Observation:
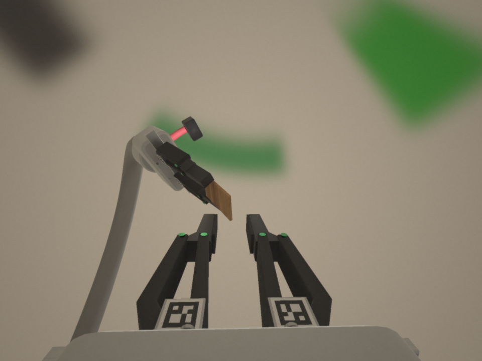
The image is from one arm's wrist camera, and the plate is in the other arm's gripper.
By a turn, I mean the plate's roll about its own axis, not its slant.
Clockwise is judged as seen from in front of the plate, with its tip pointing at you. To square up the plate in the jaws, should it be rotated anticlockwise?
Yes
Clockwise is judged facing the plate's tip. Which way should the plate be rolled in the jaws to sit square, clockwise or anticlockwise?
Anticlockwise
